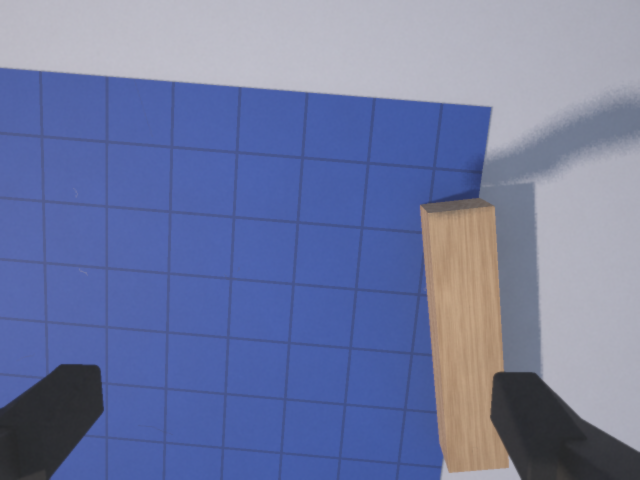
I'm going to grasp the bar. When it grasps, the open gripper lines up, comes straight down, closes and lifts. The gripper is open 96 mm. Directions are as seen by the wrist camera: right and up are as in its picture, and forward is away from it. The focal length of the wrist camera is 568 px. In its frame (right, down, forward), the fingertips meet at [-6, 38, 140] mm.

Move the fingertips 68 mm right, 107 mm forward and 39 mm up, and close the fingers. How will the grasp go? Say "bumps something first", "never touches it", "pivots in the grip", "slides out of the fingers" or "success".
never touches it

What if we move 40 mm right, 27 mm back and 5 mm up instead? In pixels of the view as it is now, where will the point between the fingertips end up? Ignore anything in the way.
[490, 406]
